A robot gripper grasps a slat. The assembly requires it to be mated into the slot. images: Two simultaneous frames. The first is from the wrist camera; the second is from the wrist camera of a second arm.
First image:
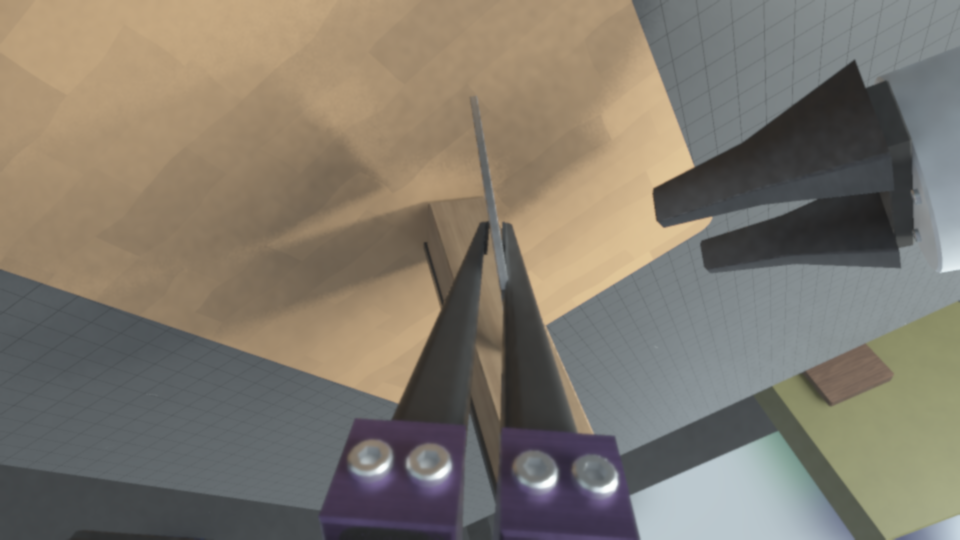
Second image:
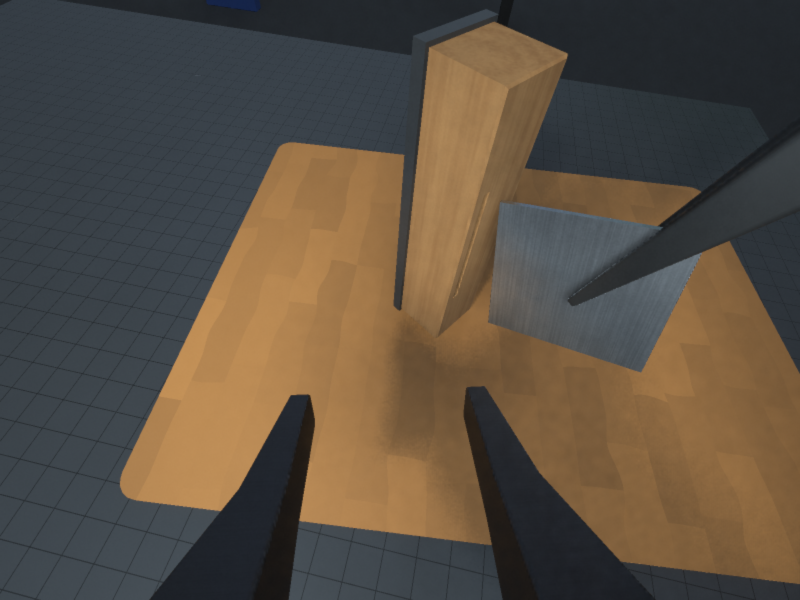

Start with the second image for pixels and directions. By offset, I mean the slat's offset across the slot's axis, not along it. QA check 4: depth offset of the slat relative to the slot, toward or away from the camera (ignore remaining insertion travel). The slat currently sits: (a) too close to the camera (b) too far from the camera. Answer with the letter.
b
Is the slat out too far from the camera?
Yes
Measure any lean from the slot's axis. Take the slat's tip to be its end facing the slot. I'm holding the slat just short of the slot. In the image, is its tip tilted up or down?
Down
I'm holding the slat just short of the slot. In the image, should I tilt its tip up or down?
Up
